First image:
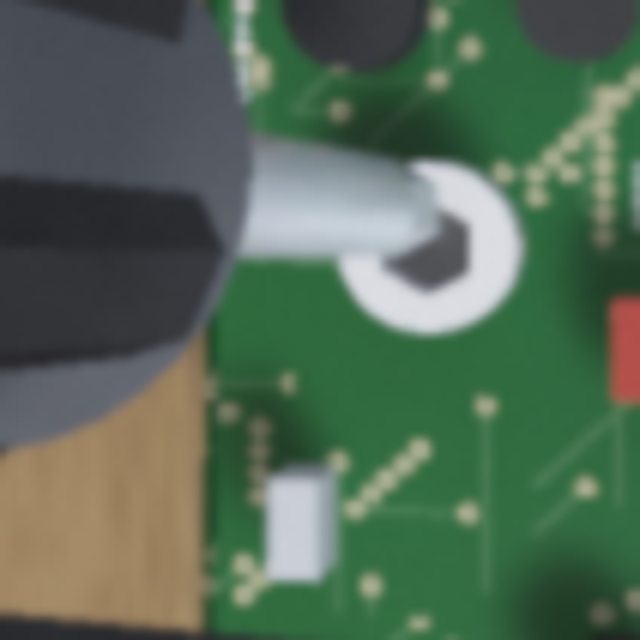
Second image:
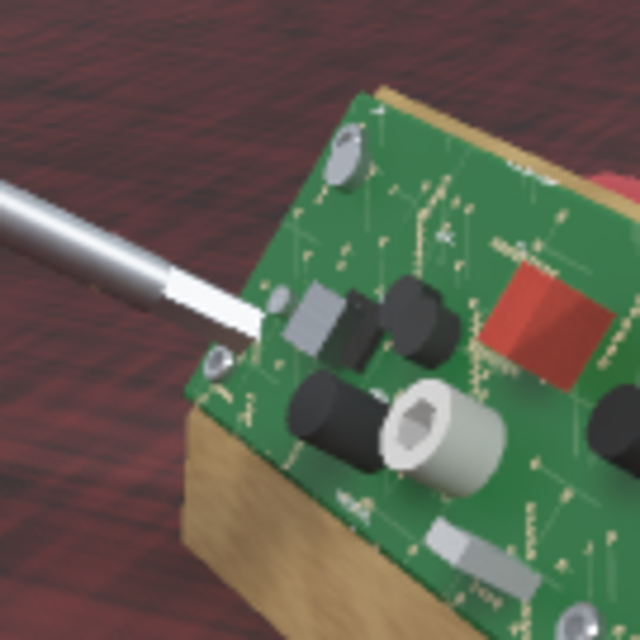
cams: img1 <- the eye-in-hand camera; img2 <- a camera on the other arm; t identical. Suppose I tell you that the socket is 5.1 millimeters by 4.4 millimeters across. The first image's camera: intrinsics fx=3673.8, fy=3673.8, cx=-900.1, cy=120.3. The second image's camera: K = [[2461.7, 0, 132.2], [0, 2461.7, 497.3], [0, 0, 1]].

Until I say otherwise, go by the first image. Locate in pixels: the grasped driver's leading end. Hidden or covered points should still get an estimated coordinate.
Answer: (393, 208)
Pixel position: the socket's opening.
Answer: (426, 247)
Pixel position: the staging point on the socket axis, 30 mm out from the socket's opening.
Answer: (367, 268)
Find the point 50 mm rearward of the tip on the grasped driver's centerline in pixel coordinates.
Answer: (189, 188)
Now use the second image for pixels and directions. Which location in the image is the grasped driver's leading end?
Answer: (248, 331)
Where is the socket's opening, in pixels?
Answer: (415, 424)
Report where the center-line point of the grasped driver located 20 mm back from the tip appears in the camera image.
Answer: (53, 238)
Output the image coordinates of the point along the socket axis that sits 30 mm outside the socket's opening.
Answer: (151, 281)
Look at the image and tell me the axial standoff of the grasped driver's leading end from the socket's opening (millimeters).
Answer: 18.1 mm
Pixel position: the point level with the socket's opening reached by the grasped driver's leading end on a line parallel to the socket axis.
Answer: (402, 415)
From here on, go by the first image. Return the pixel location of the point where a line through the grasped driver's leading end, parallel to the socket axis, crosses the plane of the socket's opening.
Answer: (426, 200)
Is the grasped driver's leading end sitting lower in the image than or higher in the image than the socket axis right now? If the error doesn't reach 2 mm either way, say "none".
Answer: Higher
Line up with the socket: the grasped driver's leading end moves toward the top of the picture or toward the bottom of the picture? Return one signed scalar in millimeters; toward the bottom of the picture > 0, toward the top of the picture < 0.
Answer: +2.4
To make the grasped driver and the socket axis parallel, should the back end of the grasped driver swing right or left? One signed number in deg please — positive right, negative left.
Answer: +3
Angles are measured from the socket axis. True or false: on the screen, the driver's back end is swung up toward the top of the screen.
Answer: True
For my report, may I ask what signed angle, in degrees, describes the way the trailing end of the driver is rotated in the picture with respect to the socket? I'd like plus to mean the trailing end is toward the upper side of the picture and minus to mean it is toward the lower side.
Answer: +2°
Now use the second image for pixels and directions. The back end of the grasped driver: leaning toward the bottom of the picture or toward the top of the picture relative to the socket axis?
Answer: Down
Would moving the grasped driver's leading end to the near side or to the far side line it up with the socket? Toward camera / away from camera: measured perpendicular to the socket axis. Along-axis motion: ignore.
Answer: Near side
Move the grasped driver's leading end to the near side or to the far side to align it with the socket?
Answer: Near side
